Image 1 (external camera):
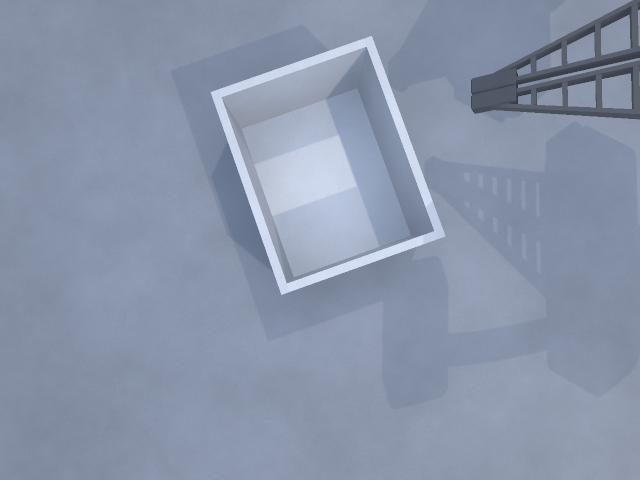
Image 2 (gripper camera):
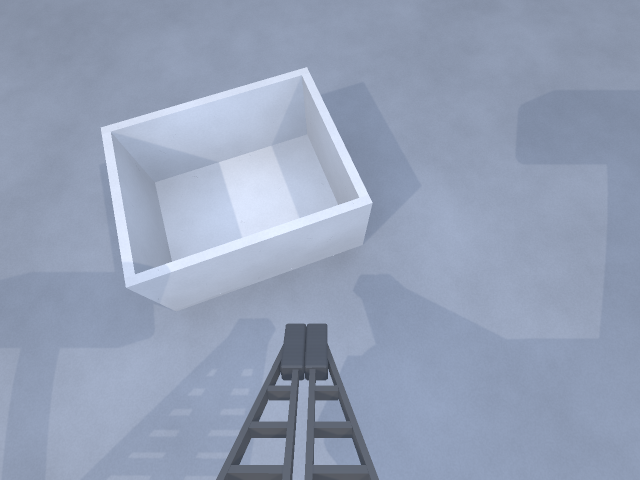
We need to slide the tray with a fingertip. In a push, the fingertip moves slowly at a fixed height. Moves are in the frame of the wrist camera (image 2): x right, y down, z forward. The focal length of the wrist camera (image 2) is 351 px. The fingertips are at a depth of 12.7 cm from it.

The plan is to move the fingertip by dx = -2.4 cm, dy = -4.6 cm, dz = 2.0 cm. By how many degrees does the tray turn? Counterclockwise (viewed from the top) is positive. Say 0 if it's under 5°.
0

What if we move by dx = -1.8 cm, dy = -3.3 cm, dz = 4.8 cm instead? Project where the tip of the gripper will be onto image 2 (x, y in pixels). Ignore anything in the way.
(274, 239)

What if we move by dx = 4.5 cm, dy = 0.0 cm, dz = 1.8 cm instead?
(416, 318)
